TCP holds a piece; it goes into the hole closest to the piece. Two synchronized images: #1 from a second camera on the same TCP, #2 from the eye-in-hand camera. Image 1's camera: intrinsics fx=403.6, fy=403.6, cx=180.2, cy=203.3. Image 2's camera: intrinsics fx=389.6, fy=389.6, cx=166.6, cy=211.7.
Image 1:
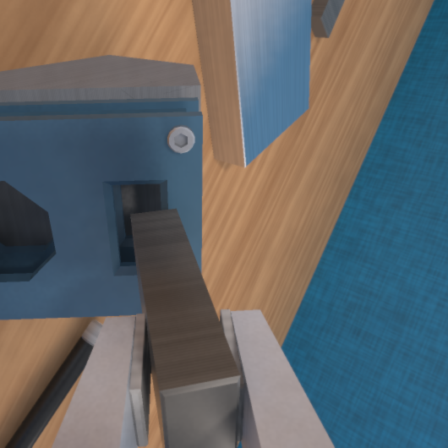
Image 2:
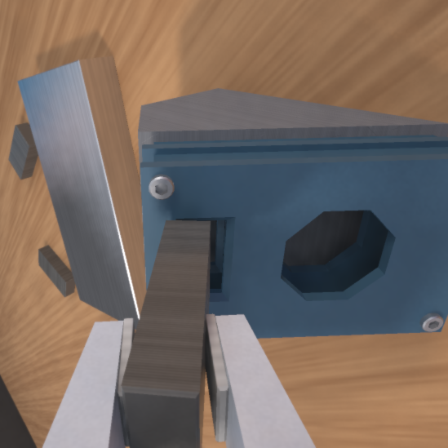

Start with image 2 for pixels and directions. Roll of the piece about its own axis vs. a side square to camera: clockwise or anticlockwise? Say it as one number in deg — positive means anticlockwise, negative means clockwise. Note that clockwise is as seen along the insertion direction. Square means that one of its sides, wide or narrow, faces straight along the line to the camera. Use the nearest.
+7

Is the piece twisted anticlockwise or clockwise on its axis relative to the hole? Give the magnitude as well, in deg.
1° anticlockwise

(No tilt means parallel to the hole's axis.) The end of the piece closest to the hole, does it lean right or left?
It leans right.

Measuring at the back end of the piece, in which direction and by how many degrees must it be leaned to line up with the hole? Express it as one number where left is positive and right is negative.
-9°

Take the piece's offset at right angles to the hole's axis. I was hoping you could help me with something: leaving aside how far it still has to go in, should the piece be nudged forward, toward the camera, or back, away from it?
back

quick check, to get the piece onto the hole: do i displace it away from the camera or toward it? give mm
away from the camera, 5 mm
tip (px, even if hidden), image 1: [156, 251]
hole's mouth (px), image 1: [138, 230]
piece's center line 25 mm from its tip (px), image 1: [171, 313]
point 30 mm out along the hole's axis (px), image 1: [129, 303]
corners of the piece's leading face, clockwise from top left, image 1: [132, 214], [173, 209], [177, 283], [140, 289]
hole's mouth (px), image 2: [204, 262]
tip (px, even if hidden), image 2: [188, 259]
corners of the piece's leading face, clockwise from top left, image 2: [168, 221], [208, 222], [207, 294], [171, 292]
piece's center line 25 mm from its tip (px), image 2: [180, 320]
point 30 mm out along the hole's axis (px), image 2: [218, 336]
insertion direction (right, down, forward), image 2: [-0.03, -0.47, 0.88]
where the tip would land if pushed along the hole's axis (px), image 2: [187, 251]
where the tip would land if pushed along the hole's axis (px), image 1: [156, 243]

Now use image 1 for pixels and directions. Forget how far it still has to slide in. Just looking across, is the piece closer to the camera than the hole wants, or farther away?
farther away

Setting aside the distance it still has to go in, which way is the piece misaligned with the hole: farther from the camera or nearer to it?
Farther
